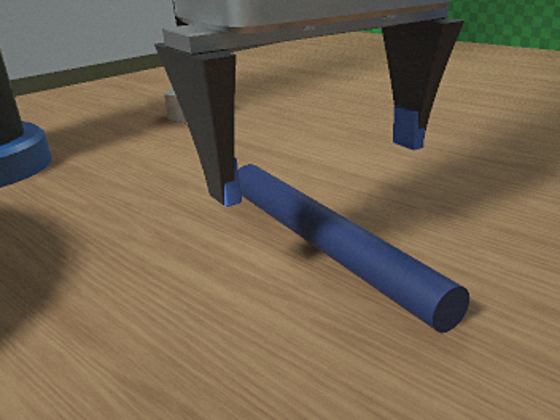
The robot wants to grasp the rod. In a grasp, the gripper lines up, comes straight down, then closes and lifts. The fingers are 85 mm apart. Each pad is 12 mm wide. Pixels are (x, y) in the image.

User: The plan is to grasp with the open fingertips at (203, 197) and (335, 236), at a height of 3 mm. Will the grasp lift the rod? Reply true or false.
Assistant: false
